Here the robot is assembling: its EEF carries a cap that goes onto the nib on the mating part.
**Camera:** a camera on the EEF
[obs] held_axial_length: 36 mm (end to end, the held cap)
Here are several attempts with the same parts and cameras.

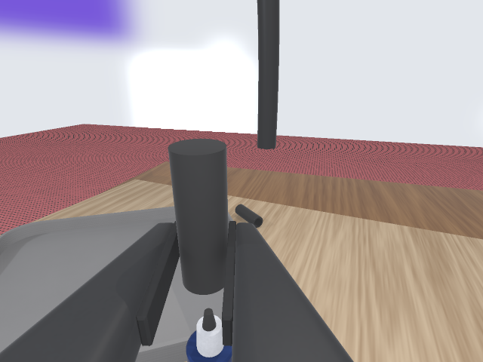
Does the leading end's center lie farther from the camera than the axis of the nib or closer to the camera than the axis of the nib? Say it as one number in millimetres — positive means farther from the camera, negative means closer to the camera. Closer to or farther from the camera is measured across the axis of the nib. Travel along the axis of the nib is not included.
0
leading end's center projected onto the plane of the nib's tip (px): (208,311)
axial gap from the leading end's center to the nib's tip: 12 mm

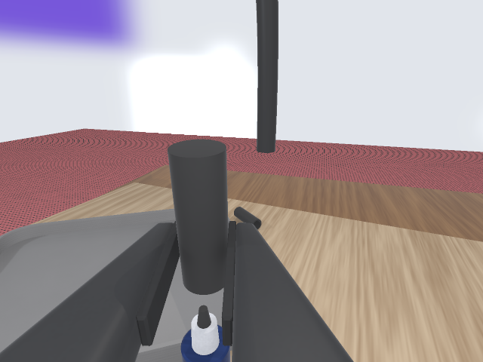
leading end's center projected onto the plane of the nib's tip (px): (208,308)
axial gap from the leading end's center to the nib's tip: 11 mm

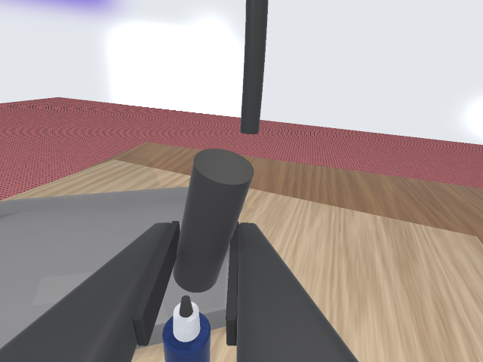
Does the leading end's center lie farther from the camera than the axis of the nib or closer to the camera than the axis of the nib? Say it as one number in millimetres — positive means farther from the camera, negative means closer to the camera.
0
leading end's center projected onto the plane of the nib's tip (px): (196,297)
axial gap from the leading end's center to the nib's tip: 10 mm

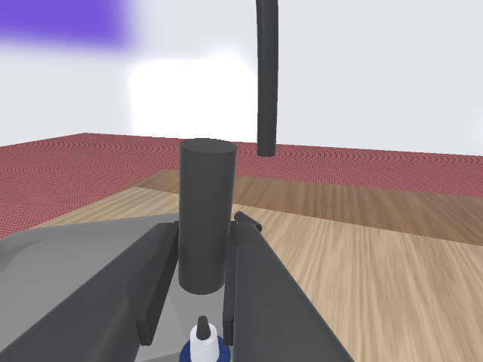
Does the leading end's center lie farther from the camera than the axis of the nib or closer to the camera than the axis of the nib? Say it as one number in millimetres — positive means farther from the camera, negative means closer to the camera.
+3
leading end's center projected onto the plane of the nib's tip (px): (204,310)
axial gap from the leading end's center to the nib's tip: 11 mm
